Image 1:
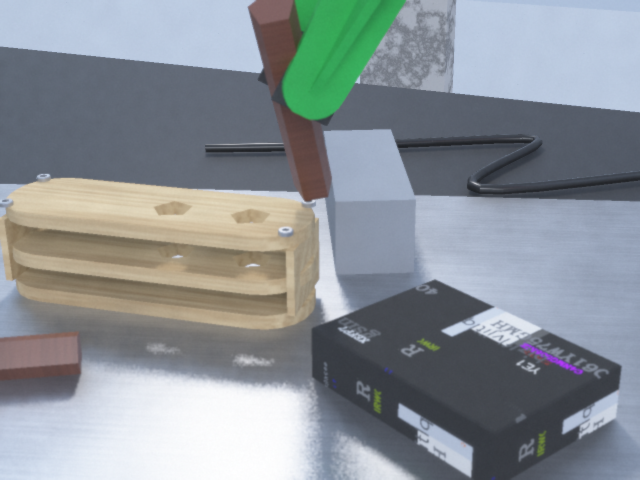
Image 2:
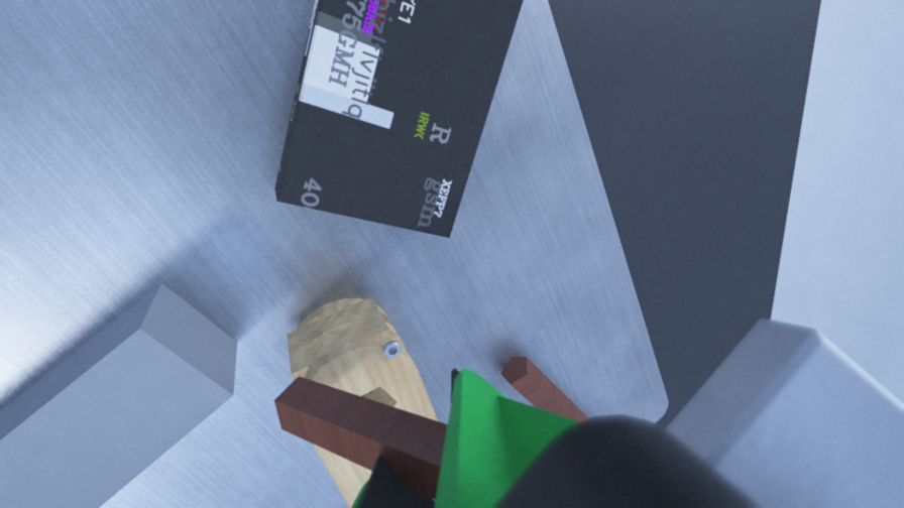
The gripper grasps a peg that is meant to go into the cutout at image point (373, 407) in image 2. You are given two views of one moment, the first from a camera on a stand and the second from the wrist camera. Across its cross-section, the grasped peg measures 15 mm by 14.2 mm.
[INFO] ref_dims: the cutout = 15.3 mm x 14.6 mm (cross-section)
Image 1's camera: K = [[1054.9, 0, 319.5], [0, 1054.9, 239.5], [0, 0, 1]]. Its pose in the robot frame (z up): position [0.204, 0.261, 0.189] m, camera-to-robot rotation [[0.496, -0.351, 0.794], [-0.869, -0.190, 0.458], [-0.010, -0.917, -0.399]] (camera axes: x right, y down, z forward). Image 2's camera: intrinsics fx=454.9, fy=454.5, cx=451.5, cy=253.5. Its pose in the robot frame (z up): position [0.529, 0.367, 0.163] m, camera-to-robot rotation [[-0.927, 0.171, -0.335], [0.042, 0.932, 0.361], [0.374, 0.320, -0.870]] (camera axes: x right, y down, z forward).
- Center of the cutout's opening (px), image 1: (250, 216)
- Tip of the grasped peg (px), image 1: (314, 186)
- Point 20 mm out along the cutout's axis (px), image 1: (248, 166)
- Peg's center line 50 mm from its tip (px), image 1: (294, 101)
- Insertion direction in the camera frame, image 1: [0.01, 0.92, 0.40]
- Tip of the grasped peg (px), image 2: (297, 403)
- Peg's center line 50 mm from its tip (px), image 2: (428, 454)
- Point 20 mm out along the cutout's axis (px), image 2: (388, 448)
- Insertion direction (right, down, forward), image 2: [-0.37, -0.32, 0.87]
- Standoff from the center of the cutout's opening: 7.2 mm
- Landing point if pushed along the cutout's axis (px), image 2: (295, 388)
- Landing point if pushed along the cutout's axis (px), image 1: (314, 203)
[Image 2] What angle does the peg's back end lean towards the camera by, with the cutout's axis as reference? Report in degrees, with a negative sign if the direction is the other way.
+8
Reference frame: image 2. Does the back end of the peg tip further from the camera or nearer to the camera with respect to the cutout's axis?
Nearer
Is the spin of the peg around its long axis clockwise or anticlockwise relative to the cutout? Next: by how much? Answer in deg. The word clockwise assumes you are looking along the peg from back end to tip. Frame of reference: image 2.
Anticlockwise, 4 degrees
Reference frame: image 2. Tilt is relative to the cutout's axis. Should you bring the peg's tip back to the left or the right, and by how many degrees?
The right, 33°
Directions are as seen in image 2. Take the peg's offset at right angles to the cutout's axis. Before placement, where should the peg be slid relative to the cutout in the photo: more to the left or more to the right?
It should be slid more to the right.
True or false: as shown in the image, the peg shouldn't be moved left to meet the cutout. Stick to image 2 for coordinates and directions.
True
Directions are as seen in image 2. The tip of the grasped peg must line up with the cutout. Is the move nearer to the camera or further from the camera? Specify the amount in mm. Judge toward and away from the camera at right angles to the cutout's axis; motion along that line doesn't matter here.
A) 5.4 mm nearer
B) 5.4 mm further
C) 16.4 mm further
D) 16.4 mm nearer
C
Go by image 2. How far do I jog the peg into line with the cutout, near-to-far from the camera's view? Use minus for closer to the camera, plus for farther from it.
+16.4 mm
